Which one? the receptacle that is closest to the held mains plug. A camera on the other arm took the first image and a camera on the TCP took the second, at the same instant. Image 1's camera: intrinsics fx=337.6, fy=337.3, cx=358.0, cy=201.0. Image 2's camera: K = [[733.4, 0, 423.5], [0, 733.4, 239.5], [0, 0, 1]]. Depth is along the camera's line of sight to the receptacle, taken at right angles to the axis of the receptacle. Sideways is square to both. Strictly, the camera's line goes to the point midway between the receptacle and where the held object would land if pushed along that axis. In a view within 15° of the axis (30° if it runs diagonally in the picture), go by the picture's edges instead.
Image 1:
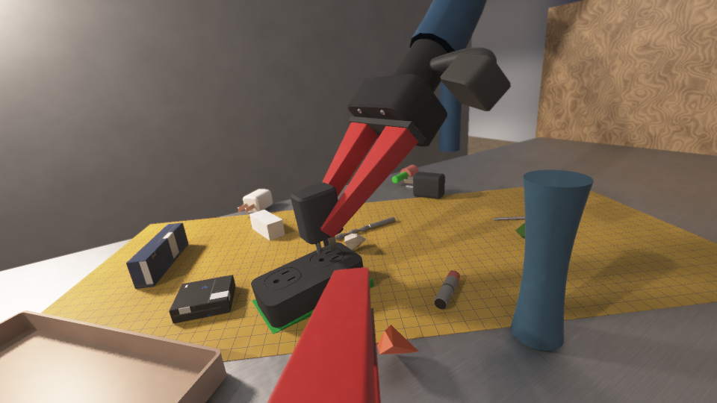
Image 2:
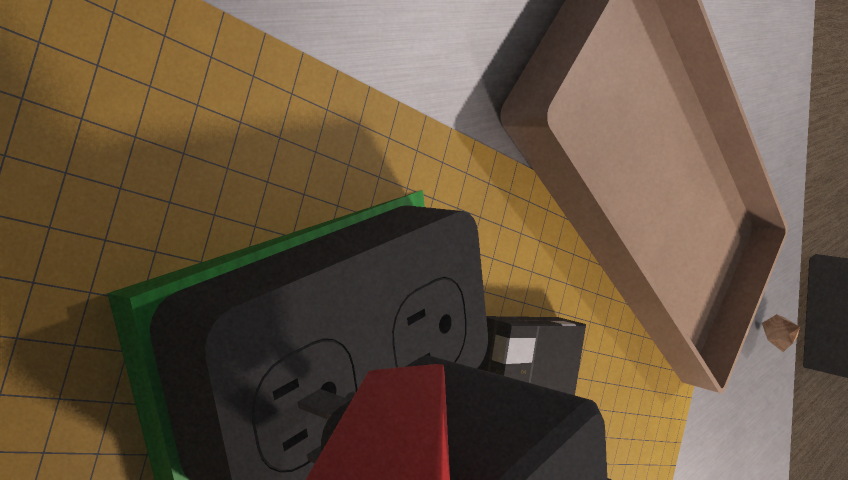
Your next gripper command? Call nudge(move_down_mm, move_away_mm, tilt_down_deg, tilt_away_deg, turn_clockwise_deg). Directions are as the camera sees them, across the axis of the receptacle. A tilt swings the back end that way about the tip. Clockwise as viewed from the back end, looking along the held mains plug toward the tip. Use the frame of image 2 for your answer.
nudge(-0.1, -0.1, 0, 0, 0)
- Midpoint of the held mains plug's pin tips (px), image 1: (325, 250)
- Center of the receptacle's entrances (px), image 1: (327, 257)
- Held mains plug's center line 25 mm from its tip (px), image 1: (320, 225)
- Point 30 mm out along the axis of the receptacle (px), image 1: (320, 227)
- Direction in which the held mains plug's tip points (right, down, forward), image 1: [0.15, 0.91, 0.39]
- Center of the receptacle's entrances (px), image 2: (308, 404)
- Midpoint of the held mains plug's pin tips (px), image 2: (330, 413)
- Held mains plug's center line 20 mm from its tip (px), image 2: (396, 438)
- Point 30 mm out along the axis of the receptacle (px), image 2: (406, 442)
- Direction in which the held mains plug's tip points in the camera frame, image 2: [-0.75, -0.11, 0.65]
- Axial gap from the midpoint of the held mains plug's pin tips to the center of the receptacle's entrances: 7.3 mm
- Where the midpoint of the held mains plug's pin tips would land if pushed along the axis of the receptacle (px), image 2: (308, 404)
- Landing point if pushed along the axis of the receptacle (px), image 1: (327, 257)
